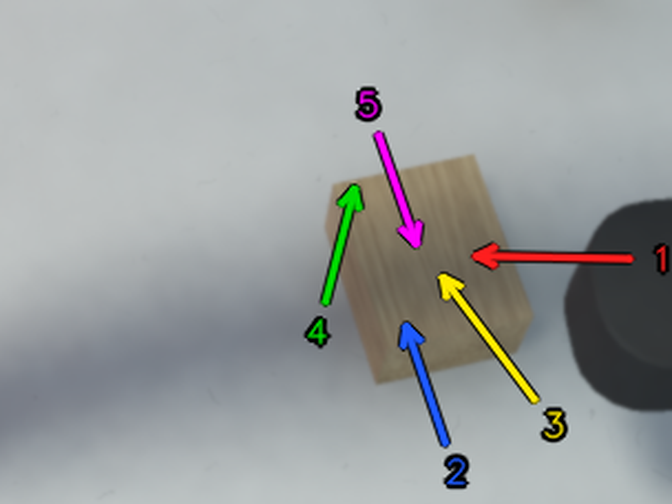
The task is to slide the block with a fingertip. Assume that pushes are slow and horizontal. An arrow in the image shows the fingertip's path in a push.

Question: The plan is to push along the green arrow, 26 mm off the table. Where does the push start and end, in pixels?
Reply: From (325, 302) to (354, 188)

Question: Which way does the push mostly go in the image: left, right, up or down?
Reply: up

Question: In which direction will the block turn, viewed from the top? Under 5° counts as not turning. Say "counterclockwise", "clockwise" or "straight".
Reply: clockwise
